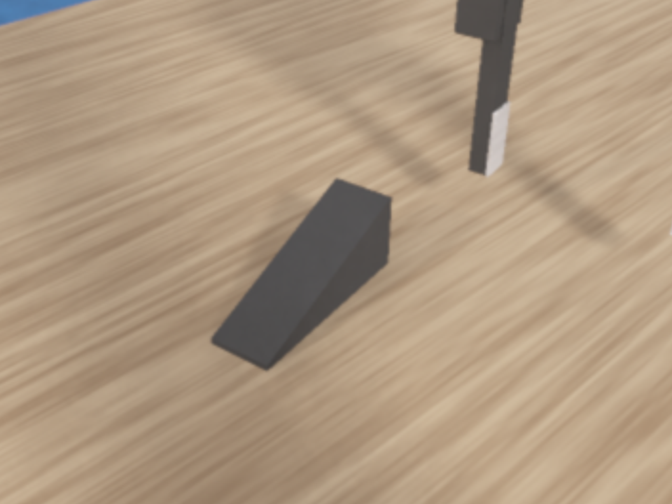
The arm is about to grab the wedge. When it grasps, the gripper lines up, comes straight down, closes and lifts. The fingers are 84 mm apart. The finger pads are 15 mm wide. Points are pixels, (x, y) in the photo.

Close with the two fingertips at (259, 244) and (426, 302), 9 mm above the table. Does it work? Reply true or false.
true
